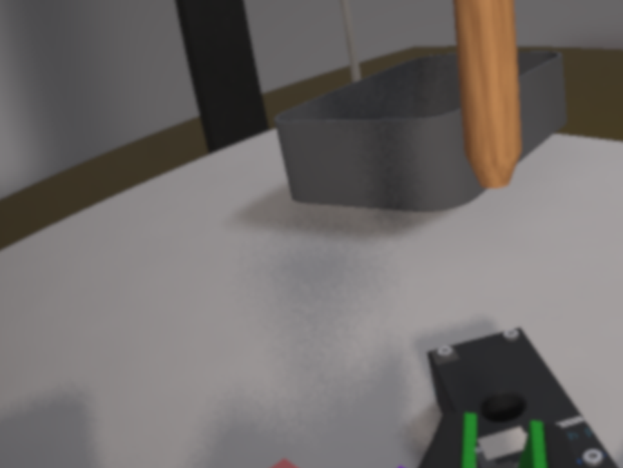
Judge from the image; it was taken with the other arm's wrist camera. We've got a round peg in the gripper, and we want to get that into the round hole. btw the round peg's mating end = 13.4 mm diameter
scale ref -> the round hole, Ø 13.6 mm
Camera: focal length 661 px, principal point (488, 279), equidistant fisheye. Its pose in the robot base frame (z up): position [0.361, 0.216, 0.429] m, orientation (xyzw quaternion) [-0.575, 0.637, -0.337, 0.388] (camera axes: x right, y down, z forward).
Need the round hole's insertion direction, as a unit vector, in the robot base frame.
[0.00, 0.00, -1.00]
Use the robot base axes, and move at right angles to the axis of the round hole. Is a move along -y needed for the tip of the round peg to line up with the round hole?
no
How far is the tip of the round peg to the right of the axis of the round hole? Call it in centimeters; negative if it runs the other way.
0.5
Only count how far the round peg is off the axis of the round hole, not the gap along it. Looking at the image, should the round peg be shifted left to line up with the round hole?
Yes
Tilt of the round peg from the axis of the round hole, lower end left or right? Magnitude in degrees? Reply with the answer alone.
left, 2.7°
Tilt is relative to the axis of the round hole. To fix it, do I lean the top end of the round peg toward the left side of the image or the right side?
Left side
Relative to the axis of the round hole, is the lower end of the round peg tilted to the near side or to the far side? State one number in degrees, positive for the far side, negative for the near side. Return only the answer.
-1.3
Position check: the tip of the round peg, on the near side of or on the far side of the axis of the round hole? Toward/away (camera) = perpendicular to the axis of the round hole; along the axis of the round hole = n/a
near side
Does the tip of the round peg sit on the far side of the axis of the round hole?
no
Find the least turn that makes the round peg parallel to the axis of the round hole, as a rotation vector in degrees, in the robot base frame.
[-3, -1, 0]
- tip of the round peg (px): (494, 183)
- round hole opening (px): (502, 406)
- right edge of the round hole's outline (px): (524, 403)
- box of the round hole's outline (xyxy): [479, 391, 524, 421]
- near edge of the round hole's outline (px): (503, 420)
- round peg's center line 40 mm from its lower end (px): (484, 14)
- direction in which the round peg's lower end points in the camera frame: [0.06, 0.89, 0.45]
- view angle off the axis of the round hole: 50.8°
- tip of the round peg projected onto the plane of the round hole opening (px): (519, 415)
